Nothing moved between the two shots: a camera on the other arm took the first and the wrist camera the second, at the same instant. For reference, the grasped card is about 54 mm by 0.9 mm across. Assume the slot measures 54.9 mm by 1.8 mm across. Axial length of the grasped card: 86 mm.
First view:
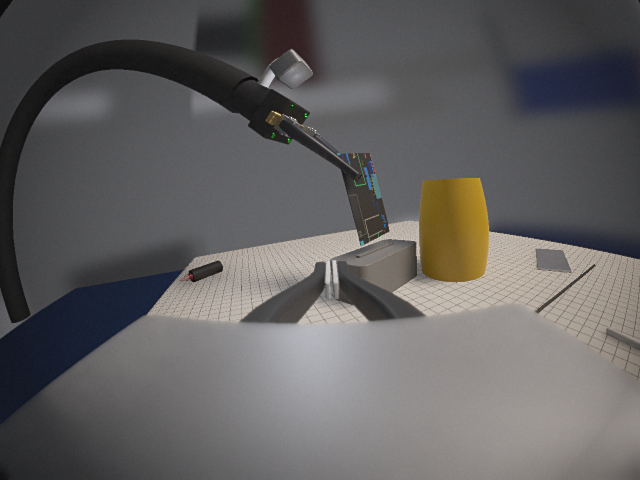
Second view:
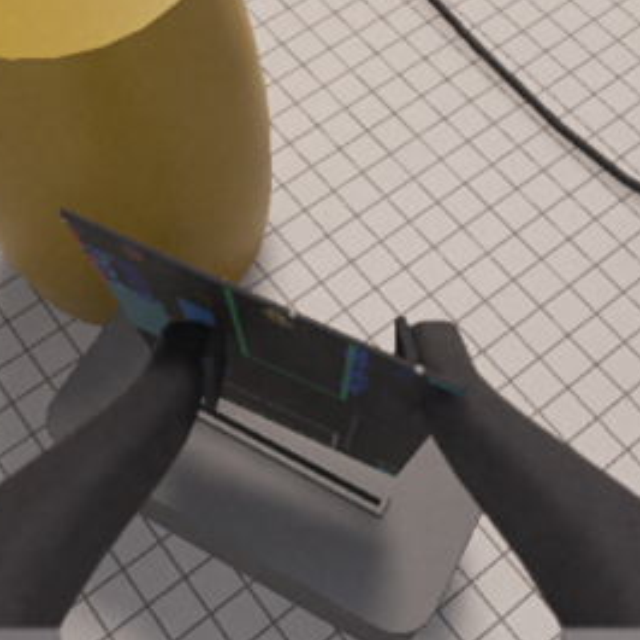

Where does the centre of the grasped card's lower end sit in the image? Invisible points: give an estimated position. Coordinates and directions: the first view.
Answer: (376, 238)

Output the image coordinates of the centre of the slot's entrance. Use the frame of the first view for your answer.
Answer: (376, 248)

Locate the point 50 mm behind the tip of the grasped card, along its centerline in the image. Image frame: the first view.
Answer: (364, 188)

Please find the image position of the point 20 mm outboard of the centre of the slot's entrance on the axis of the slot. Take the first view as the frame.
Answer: (374, 228)

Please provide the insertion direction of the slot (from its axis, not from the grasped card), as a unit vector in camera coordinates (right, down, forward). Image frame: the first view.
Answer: [0.11, 0.98, 0.19]

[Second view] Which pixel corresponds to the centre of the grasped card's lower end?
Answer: (280, 423)

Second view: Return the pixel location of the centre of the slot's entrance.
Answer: (271, 444)

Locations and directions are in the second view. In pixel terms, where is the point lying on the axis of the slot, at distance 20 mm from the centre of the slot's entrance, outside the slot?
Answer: (267, 414)

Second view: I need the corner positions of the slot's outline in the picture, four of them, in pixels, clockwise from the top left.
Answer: (172, 386), (379, 498), (376, 506), (168, 393)

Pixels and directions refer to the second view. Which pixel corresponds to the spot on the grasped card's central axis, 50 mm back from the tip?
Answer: (270, 368)

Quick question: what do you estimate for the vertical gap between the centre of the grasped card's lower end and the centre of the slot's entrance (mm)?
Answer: 10.6 mm

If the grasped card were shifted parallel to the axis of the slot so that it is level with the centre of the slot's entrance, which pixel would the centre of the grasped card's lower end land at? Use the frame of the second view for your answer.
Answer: (281, 438)

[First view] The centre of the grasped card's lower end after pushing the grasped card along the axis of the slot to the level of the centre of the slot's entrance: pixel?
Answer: (377, 248)

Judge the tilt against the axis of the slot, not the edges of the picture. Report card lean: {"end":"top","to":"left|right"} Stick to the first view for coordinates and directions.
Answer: {"end":"top","to":"left"}

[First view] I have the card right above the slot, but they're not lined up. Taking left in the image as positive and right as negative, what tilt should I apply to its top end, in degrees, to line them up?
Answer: -9°

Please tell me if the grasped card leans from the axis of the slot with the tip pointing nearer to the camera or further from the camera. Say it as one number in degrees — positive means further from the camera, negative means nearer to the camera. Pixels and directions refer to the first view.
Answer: -1

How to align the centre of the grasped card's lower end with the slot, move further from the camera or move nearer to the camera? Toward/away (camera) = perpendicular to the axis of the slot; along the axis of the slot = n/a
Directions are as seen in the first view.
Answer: further

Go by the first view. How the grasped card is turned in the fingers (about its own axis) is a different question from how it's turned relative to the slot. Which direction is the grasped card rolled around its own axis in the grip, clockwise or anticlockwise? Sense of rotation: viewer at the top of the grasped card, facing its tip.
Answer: clockwise

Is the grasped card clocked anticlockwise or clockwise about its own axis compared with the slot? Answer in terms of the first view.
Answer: anticlockwise

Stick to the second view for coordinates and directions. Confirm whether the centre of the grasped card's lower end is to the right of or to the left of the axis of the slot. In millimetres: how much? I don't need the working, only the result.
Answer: right, 2.5 mm
